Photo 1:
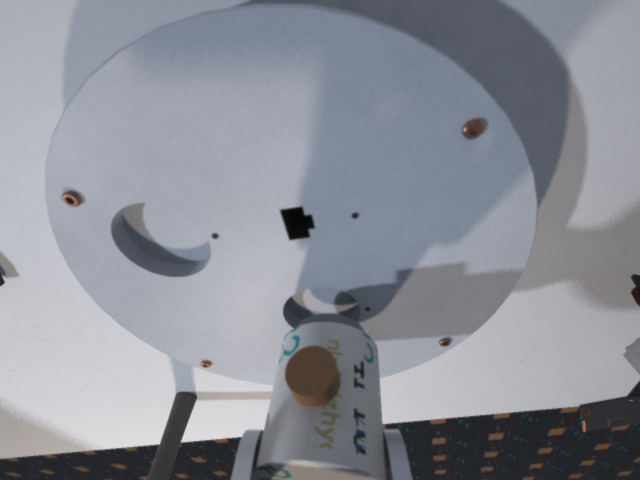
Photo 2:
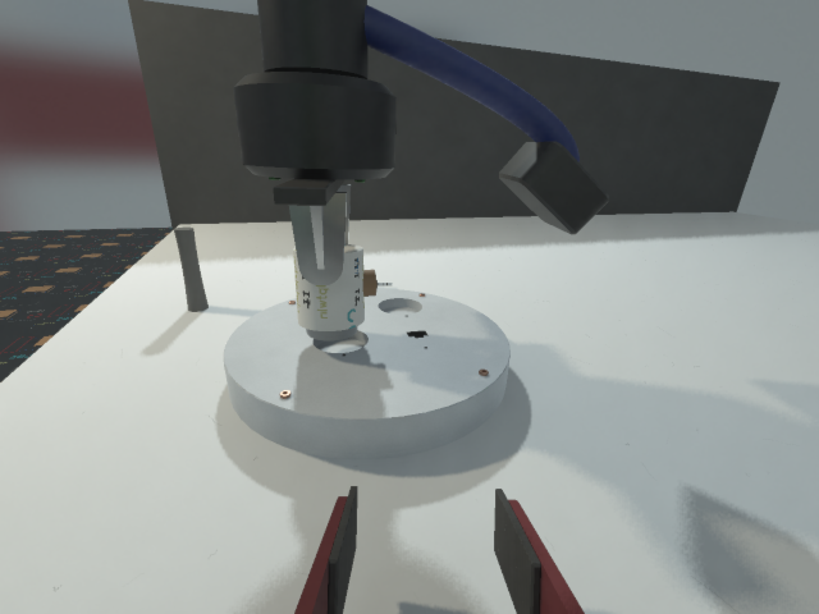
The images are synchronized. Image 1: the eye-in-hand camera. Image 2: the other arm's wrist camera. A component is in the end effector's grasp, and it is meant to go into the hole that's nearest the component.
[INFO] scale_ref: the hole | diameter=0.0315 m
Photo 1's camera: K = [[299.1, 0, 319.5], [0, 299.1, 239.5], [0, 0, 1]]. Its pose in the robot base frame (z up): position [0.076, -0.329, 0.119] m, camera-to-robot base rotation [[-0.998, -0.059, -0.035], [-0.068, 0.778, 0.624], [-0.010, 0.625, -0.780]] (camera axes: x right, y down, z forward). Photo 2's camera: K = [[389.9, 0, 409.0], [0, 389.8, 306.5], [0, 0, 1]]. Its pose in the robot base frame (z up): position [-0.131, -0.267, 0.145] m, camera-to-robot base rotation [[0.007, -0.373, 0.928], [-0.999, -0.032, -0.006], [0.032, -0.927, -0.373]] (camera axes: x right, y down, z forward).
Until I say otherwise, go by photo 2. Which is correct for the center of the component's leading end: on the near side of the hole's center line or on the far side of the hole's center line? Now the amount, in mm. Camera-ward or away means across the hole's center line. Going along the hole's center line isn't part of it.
3.1 mm to the near side
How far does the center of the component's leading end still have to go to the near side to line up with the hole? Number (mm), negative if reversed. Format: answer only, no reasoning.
-3.1
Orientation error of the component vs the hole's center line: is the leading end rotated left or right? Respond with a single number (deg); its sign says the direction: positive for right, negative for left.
0
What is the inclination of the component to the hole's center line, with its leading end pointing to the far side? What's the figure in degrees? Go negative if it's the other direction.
-5
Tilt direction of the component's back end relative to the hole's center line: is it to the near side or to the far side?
Far side
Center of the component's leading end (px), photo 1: (330, 334)
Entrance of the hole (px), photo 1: (321, 313)
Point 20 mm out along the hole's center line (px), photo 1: (321, 359)
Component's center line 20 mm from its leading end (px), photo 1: (327, 385)
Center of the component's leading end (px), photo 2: (332, 331)
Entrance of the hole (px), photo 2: (340, 339)
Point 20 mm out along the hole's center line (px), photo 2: (339, 307)
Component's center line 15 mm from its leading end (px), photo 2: (331, 306)
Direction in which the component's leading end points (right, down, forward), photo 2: [-0.02, 0.96, 0.29]
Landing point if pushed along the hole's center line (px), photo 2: (332, 342)
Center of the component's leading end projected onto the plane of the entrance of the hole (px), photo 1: (330, 319)
